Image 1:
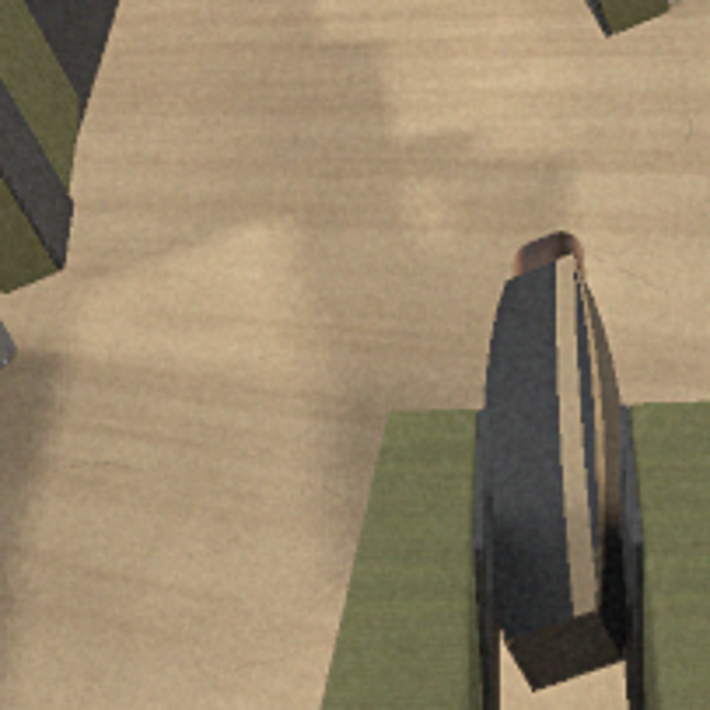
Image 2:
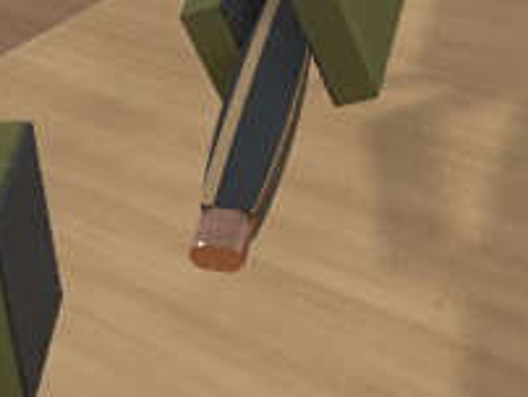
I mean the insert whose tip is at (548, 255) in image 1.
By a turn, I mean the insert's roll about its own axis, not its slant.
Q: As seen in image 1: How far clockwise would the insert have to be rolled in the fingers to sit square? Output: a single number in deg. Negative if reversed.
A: +22.4

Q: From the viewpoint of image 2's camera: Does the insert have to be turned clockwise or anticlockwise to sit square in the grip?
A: Anticlockwise
